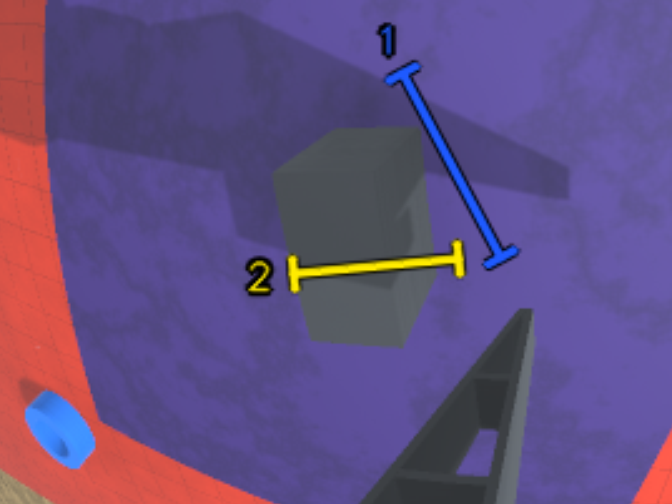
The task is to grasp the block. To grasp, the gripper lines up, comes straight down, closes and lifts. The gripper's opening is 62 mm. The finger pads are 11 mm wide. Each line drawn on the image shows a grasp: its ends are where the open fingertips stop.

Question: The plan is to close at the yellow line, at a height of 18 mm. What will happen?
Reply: It's held firmly, and lifts cleanly.
